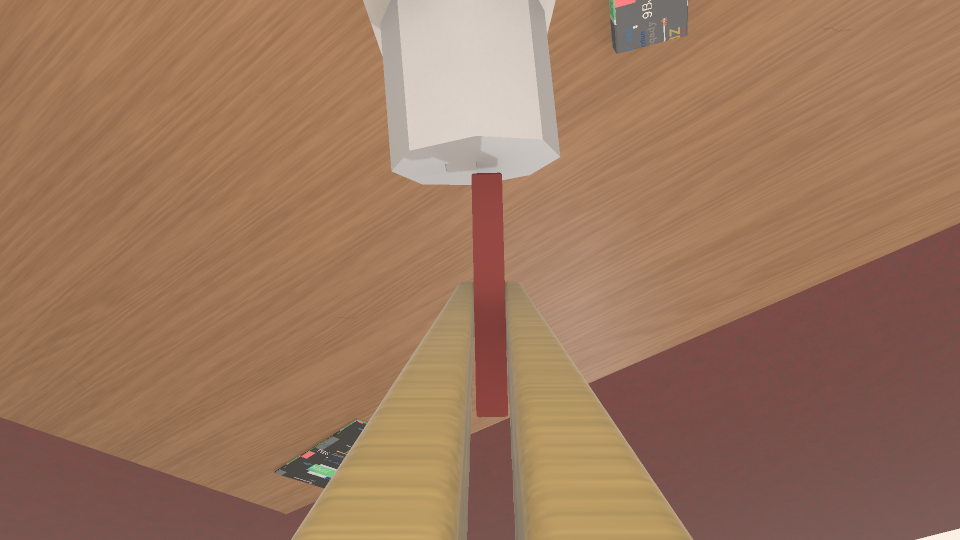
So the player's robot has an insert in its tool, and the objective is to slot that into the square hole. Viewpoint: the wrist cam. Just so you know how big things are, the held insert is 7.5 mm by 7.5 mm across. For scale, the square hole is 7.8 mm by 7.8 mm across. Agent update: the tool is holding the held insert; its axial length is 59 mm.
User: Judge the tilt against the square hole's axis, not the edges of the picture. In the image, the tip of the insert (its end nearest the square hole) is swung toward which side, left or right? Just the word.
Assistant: right

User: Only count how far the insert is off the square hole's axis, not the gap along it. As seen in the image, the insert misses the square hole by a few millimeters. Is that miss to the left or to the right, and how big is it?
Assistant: To the right, 6.2 mm

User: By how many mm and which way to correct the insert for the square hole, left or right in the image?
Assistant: 6.2 mm left

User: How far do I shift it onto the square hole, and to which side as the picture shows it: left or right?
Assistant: 6.2 mm to the left
